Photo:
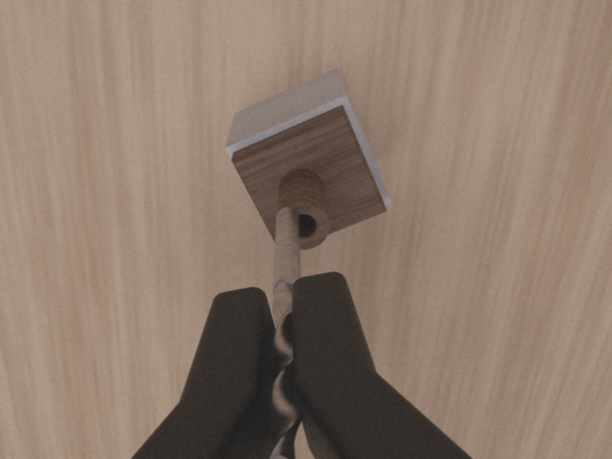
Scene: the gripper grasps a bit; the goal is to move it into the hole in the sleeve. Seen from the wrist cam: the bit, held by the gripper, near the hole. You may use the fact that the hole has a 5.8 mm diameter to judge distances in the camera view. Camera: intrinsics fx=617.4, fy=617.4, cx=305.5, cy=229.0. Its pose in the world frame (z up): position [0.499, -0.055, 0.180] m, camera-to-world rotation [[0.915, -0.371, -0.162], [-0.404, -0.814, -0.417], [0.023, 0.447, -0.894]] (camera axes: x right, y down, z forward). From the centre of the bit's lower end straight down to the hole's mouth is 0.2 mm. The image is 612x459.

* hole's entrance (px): (303, 226)
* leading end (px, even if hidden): (287, 216)
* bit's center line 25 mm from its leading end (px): (287, 275)
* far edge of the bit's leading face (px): (287, 224)
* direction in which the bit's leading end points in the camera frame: [-0.02, -0.44, 0.90]
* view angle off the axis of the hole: 26°
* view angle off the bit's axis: 25°
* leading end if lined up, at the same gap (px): (303, 226)

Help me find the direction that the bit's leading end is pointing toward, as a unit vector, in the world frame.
[0.00, -0.01, -1.00]

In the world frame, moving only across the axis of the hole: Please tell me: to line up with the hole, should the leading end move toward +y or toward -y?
-y

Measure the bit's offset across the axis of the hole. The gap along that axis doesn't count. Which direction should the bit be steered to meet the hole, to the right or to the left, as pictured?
It should be steered to the right.

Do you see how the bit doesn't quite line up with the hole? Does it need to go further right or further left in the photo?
It needs to go further right.

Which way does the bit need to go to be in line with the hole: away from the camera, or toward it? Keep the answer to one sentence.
It needs to go away from the camera.
